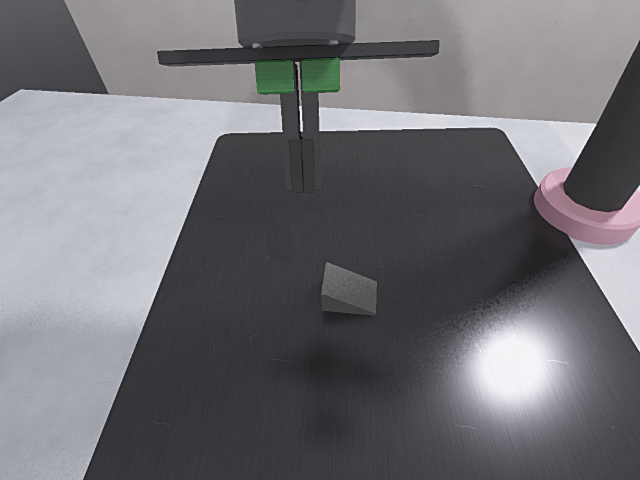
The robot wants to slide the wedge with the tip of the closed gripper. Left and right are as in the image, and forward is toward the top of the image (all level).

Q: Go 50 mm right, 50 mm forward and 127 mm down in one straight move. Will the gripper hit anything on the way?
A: Yes
